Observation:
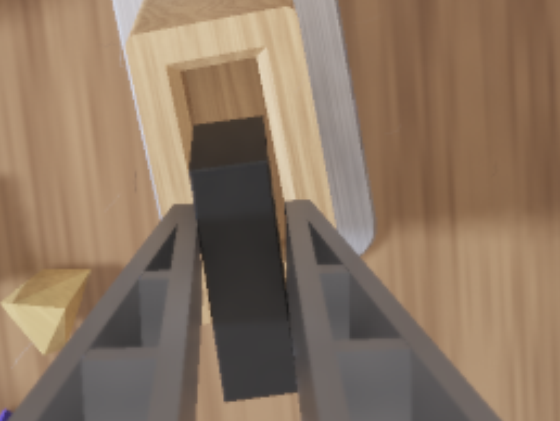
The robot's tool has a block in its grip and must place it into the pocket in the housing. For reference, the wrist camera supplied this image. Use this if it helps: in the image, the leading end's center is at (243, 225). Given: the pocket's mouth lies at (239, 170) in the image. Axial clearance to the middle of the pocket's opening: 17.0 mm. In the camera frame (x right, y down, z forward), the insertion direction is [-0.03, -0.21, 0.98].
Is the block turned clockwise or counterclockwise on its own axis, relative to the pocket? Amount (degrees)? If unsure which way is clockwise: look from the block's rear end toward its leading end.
2.9° clockwise
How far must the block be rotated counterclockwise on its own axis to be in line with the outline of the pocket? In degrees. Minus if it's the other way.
+2.9
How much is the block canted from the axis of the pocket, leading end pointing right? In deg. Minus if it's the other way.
0.0
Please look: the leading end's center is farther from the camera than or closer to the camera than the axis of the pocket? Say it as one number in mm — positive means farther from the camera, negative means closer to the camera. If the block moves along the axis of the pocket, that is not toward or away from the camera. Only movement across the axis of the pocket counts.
+3.1
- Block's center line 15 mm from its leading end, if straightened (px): (245, 264)
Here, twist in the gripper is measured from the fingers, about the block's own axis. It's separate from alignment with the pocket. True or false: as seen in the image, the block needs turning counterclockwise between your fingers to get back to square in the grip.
False
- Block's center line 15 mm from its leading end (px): (245, 264)
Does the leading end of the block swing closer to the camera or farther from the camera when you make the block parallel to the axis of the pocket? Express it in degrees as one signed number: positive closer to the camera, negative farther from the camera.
0.0
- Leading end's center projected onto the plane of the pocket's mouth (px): (242, 188)
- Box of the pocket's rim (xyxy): [179, 59, 296, 277]
